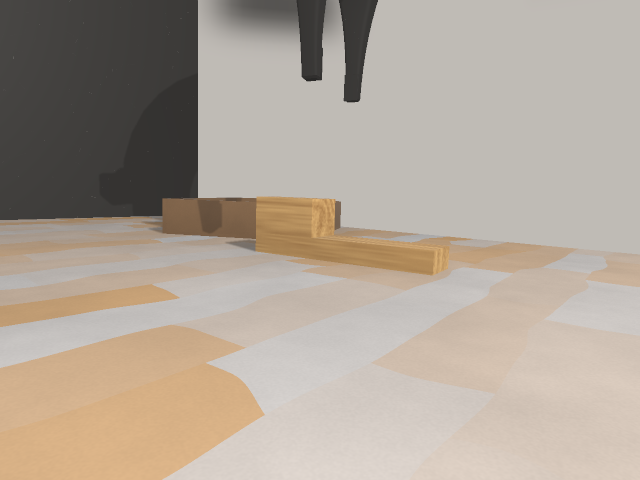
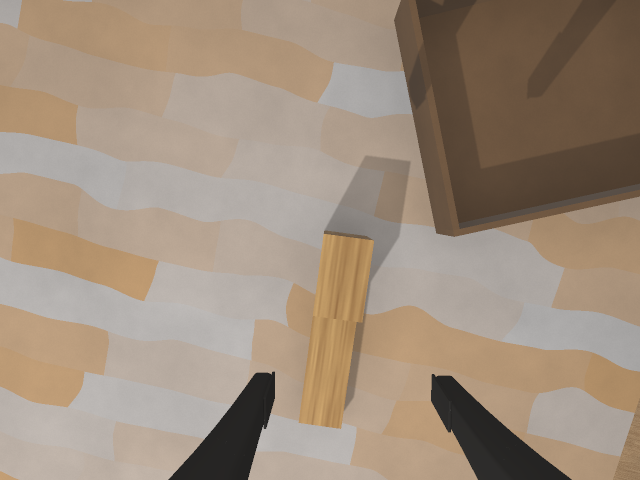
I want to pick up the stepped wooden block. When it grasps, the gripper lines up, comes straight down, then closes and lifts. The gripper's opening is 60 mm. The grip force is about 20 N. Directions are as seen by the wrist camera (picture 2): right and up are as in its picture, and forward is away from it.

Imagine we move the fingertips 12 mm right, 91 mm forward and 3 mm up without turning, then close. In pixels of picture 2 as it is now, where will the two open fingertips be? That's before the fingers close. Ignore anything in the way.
(311, 320) and (403, 321)

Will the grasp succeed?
No
